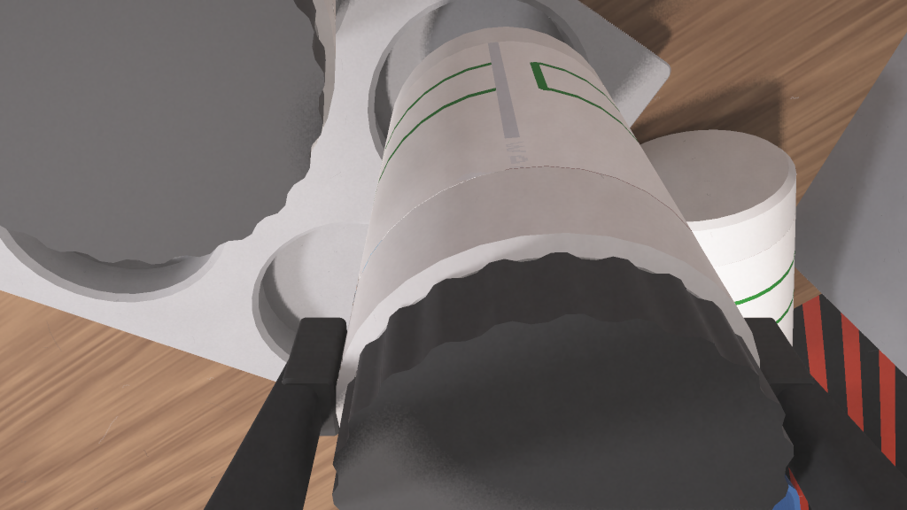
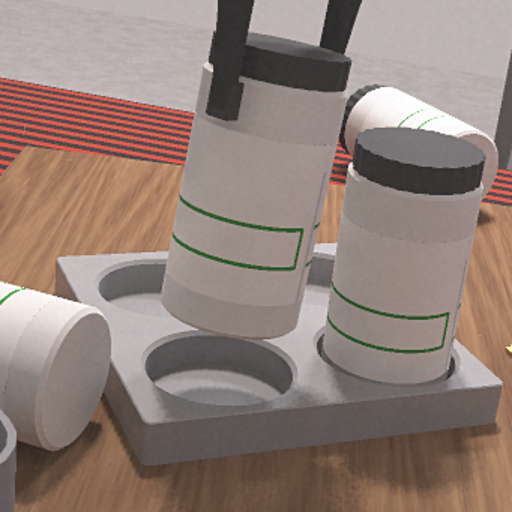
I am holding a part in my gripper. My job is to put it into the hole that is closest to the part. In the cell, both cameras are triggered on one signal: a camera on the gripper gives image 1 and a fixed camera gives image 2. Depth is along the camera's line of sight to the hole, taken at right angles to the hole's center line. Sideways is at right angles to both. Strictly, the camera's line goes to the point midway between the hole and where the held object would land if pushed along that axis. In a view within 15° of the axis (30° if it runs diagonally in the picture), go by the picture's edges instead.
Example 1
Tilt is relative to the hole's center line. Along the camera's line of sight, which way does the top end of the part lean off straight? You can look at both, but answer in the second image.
Away from the camera
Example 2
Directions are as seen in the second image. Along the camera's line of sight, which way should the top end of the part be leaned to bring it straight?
Toward the camera
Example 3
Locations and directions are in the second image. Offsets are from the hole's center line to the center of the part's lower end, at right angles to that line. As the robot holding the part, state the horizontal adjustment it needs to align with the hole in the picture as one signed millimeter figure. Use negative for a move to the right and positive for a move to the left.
+1 mm
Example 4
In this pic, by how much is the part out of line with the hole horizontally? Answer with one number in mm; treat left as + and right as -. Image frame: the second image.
-1 mm
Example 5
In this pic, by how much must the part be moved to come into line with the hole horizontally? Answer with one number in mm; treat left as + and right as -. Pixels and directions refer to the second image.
+1 mm
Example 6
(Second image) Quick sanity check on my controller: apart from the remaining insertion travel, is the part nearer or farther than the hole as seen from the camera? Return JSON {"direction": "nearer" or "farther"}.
{"direction": "nearer"}
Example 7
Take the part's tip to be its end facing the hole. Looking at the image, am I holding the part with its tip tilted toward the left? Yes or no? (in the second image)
Yes
